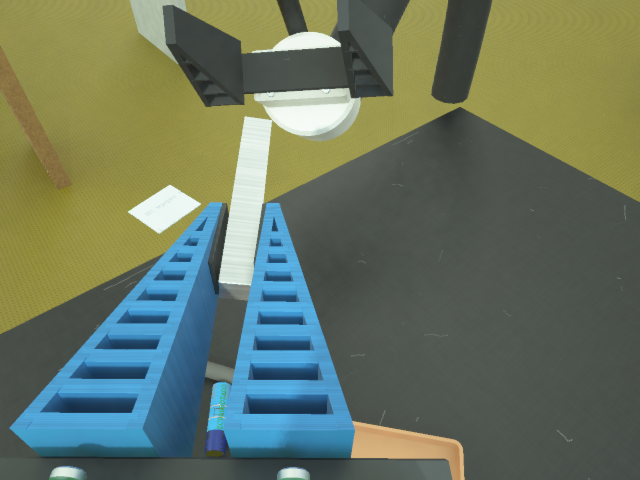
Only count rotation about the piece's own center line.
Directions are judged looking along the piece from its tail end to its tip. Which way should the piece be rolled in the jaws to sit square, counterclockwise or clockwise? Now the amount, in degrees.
counterclockwise, 9°
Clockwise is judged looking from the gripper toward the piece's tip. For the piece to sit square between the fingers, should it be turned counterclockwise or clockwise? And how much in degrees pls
counterclockwise, 9°
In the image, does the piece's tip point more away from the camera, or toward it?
away
